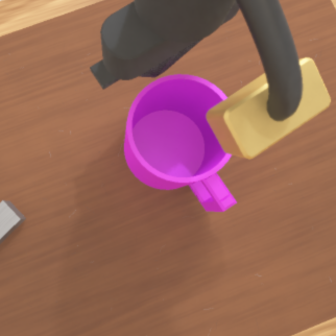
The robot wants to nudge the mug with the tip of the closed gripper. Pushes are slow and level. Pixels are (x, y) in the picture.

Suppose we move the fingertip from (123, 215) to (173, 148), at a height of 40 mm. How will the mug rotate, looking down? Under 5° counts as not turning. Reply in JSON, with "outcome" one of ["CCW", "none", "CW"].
{"outcome": "none"}
